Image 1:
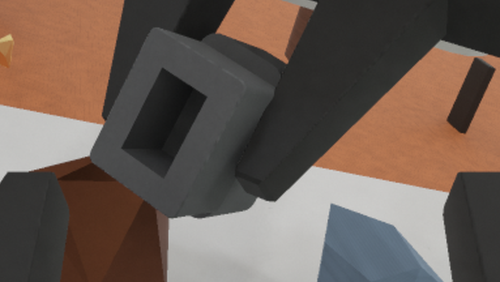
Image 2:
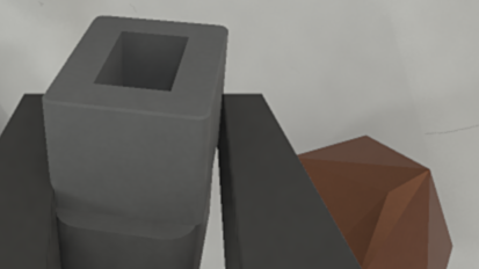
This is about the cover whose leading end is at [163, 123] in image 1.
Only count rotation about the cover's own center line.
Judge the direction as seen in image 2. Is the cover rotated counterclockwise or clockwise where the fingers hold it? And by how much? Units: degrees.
Clockwise, 12°
